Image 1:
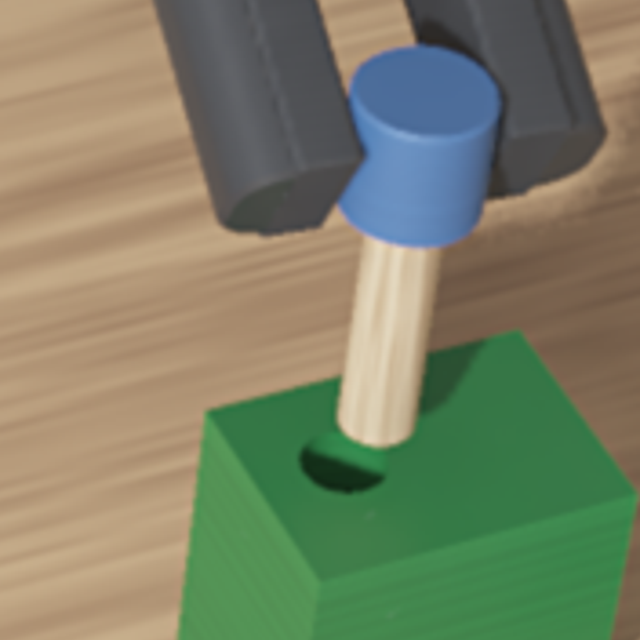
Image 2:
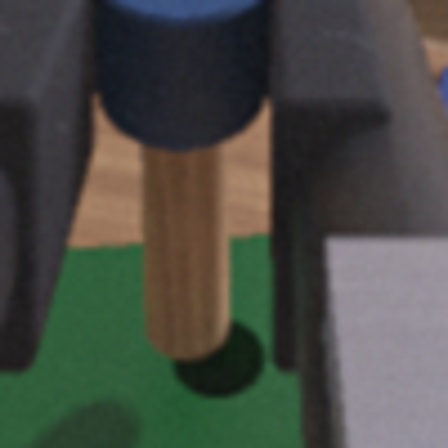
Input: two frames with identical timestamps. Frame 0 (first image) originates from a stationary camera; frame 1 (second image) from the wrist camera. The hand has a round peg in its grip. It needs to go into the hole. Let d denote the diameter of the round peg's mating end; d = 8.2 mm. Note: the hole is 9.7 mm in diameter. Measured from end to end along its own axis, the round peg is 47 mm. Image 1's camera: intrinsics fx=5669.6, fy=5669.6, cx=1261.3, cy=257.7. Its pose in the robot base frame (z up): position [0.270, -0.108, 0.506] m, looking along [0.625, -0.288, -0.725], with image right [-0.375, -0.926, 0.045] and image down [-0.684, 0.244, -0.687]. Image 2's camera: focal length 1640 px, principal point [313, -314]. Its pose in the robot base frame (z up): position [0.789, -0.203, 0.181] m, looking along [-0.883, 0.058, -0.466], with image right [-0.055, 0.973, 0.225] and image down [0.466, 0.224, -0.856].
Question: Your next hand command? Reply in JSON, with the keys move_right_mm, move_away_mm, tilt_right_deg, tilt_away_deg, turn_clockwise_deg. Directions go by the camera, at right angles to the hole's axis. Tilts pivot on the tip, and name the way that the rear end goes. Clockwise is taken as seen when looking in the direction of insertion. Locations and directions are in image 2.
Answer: {"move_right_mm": 3.2, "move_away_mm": 0.1, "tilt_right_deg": 0, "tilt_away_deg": 0, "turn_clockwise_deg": 0}
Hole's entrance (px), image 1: [344, 462]
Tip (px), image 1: [376, 422]
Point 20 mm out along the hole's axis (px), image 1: [364, 326]
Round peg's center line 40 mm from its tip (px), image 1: [418, 140]
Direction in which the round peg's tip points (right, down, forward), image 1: [-0.21, 0.74, 0.63]
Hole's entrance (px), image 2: [218, 357]
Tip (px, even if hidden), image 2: [186, 326]
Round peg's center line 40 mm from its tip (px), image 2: [182, 19]
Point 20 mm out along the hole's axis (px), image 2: [218, 218]
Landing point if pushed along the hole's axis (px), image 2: [186, 359]
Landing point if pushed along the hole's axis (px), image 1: [371, 455]
